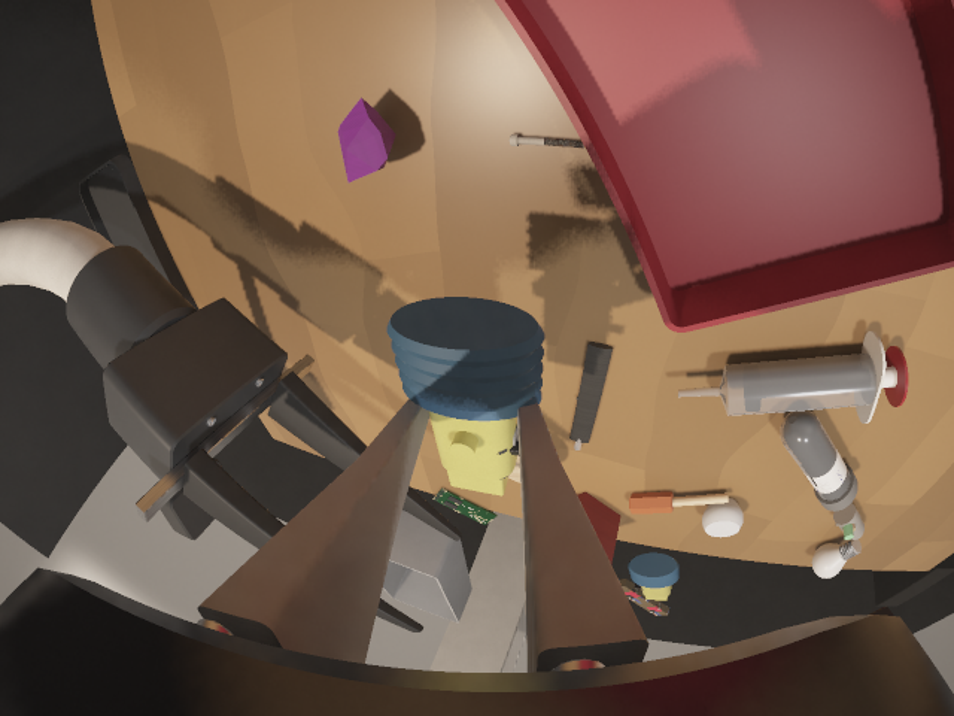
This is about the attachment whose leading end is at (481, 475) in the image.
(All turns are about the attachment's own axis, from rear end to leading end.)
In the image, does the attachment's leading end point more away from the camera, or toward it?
Away
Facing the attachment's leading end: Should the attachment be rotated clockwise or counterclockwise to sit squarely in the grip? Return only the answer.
Clockwise
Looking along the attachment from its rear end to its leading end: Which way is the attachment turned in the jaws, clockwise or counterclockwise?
Clockwise
